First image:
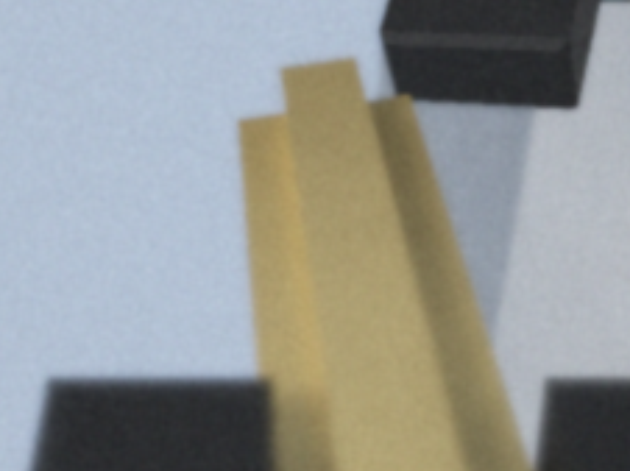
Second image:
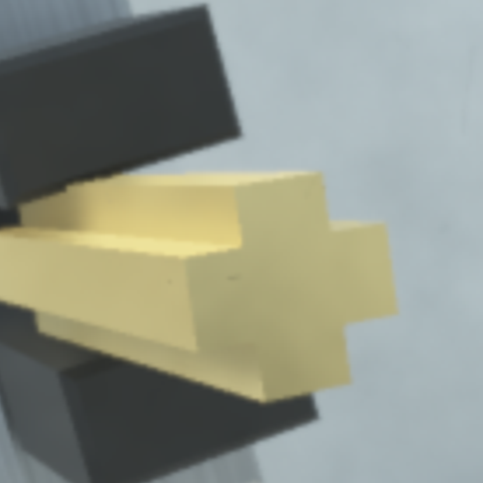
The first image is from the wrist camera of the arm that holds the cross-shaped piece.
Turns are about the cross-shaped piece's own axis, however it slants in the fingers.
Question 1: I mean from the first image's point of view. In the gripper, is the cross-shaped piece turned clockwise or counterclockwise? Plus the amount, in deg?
Counterclockwise, 8°
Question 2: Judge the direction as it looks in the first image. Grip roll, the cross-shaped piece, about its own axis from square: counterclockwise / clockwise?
Counterclockwise
